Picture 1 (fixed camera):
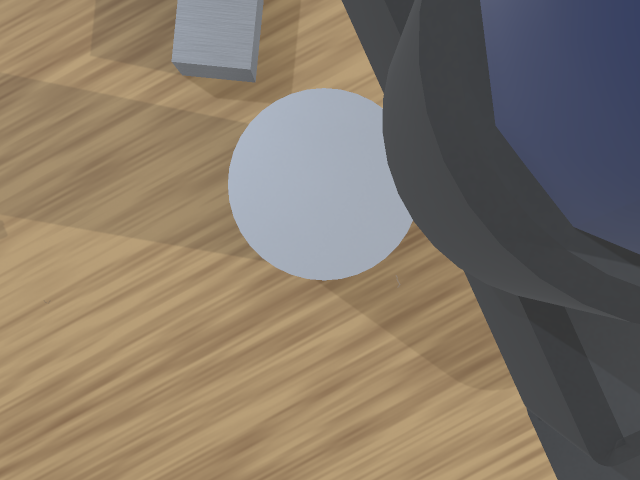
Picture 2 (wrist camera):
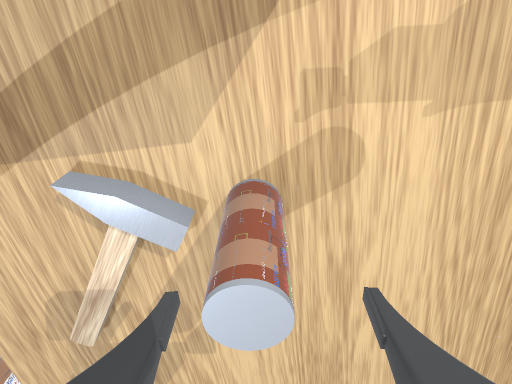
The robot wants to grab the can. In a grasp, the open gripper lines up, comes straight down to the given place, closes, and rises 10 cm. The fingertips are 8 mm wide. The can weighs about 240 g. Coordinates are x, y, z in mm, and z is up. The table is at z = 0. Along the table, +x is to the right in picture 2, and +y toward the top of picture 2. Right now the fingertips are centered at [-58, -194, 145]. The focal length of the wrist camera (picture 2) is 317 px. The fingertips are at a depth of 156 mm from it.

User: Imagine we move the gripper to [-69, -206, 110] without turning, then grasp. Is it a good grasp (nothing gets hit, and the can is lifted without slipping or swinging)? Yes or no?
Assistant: No

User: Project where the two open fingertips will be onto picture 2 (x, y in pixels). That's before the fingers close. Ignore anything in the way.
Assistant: [178, 266] and [326, 263]

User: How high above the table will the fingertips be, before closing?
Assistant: 110 mm

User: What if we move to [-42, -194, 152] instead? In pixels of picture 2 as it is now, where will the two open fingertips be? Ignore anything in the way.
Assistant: [210, 307] and [402, 303]

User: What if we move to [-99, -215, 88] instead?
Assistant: [143, 255] and [273, 251]

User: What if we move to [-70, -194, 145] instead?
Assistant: [156, 295] and [338, 291]

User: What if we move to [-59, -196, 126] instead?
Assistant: [186, 271] and [351, 267]
